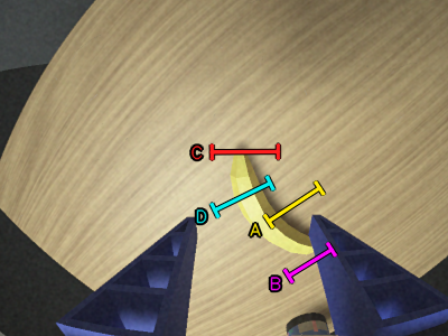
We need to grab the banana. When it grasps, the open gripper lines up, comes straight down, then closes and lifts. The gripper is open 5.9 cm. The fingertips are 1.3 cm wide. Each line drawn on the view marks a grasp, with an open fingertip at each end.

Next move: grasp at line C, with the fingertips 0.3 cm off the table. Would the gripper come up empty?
No
